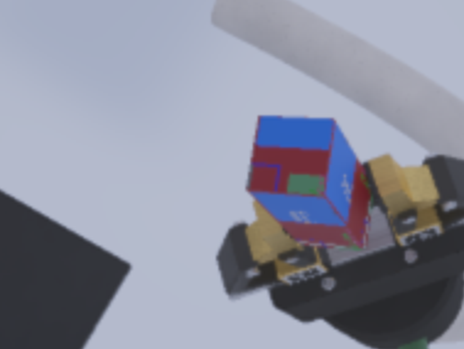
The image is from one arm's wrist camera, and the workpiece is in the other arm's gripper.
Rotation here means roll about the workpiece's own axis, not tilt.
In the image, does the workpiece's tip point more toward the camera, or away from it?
toward
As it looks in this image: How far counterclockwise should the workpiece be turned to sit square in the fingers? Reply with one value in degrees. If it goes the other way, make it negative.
25
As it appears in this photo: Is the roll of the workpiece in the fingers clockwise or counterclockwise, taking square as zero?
clockwise
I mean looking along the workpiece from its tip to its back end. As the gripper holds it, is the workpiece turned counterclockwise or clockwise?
clockwise
